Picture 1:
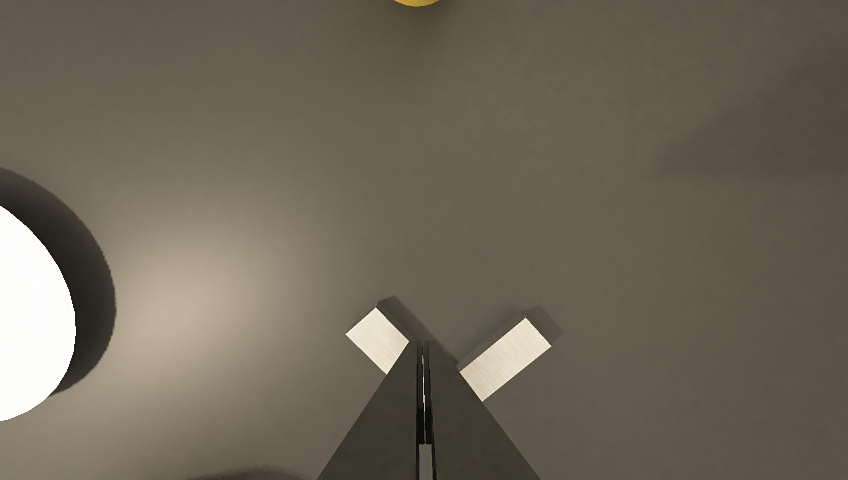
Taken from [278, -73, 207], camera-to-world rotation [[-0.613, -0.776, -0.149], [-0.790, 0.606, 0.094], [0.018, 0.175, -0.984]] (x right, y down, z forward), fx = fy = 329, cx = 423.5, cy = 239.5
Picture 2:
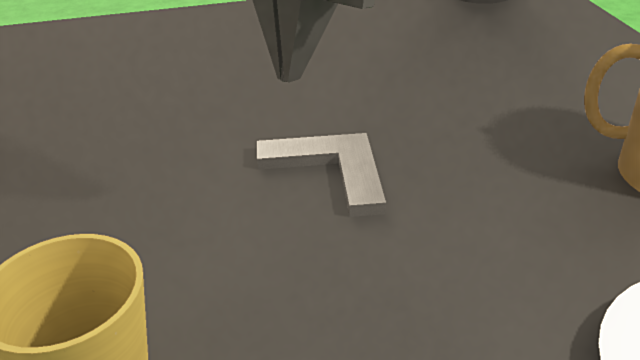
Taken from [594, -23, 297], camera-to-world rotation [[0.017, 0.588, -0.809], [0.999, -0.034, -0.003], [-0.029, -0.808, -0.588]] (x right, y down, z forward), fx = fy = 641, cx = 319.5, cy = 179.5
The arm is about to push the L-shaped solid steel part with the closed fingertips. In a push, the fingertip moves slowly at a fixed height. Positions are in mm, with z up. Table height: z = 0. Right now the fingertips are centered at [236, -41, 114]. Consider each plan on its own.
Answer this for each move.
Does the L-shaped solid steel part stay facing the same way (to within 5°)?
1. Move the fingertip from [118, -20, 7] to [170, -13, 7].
Yes.
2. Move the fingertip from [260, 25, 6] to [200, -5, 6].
Yes.
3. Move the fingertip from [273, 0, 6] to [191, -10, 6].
Yes.
